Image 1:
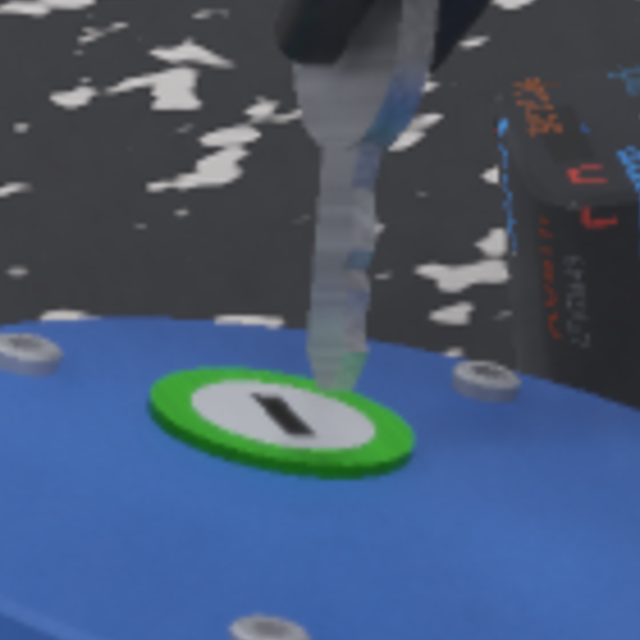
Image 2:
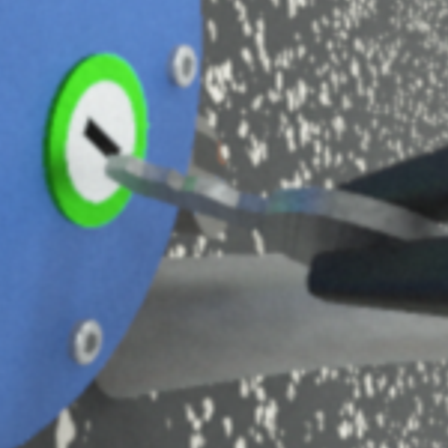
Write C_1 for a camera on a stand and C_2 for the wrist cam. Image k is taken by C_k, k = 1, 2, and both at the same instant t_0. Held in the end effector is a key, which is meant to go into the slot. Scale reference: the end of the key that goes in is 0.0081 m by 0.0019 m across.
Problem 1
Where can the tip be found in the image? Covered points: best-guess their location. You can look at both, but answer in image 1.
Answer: x=335, y=390
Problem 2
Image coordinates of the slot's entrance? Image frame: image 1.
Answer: x=283, y=415
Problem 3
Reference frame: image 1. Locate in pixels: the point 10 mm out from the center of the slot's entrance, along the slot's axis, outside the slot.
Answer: x=305, y=293
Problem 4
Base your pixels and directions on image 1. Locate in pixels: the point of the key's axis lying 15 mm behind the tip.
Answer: x=350, y=195
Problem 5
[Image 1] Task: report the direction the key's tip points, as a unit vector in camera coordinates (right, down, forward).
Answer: [-0.08, 1.00, 0.03]
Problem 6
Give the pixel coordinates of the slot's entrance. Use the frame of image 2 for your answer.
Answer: x=102, y=142
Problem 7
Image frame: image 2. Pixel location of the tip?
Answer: x=107, y=166
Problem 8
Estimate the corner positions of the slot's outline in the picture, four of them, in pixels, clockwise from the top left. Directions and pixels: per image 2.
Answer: x=88, y=114, x=121, y=148, x=115, y=167, x=81, y=134
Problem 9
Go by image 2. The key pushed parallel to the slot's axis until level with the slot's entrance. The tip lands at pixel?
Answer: x=88, y=163
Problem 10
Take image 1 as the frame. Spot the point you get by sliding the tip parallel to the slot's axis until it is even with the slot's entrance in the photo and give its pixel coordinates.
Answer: x=328, y=423
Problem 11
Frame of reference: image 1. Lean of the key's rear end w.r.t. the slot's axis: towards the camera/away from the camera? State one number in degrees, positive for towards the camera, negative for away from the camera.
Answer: -19
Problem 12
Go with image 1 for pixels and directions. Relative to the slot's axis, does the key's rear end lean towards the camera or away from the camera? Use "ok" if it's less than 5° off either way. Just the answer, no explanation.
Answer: away
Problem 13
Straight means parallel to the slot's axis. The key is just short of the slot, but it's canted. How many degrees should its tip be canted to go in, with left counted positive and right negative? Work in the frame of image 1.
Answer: +6°
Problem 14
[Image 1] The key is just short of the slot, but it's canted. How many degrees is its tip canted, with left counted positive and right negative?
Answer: -6°
